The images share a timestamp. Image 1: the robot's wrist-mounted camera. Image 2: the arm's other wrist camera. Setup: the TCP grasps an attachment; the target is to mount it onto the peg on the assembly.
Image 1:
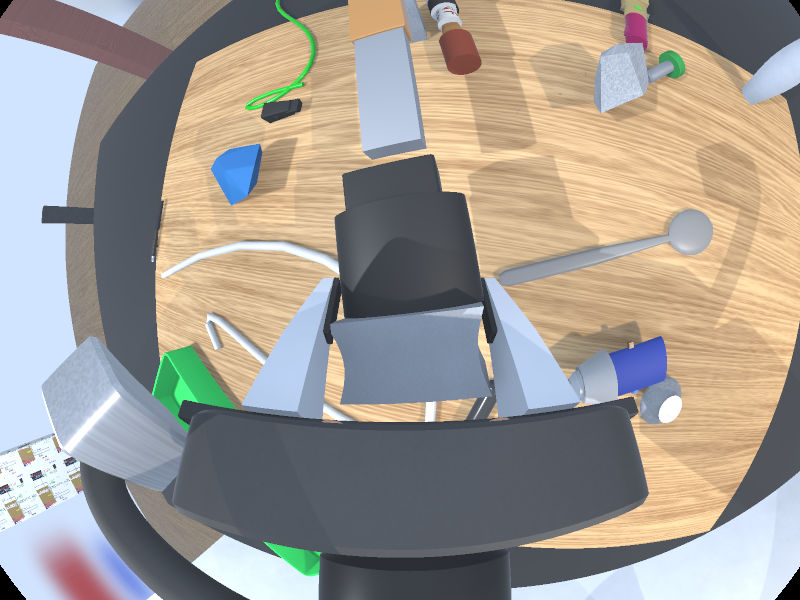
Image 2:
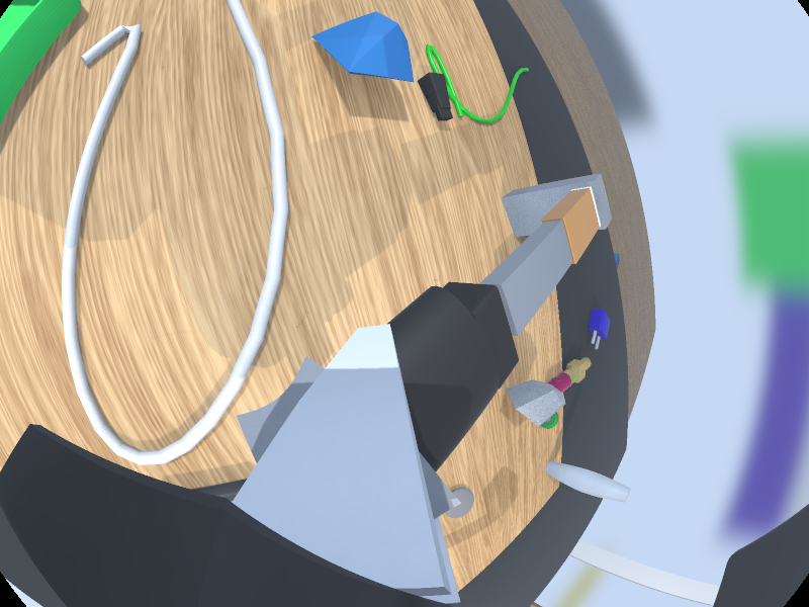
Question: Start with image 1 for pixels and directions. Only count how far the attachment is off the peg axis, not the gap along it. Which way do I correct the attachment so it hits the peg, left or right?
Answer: right
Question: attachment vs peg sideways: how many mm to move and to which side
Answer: 1.8 mm, right
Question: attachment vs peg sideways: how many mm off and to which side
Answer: 1.8 mm, left
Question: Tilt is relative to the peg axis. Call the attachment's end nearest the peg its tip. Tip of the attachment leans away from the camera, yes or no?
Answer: Yes
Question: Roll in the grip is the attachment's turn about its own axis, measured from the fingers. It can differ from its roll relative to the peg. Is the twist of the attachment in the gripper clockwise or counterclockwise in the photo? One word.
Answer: counterclockwise
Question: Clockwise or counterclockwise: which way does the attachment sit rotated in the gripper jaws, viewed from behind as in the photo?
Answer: Counterclockwise
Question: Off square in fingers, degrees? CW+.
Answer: -12.4°
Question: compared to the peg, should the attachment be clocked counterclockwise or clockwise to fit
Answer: counterclockwise
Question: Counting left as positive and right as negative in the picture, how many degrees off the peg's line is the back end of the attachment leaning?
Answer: -1.8°
